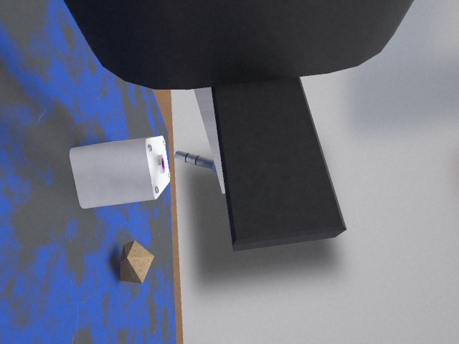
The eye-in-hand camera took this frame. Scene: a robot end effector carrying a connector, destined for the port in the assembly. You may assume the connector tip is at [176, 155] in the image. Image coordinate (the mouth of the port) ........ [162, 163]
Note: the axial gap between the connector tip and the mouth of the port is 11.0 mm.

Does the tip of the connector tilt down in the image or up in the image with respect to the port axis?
Up
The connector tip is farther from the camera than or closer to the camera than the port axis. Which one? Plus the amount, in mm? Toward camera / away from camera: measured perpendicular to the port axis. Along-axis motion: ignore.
Hard to tell from this view: probably between 20 mm closer and 4 mm closer. A closer look or another angle would help.
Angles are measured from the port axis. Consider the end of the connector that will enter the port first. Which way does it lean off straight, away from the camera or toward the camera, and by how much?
Away from the camera, 30°
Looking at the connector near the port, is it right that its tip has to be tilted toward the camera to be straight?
Yes
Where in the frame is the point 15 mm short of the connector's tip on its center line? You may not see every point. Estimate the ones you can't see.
[195, 160]
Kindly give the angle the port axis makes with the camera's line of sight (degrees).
80
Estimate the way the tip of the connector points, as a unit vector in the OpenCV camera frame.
[-0.88, -0.23, 0.42]
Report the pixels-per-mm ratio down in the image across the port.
1.5
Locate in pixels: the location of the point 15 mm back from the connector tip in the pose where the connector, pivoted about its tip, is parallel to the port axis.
[199, 152]
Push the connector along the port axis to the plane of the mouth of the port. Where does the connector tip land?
[159, 157]
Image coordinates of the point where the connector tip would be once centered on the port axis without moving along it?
[179, 161]
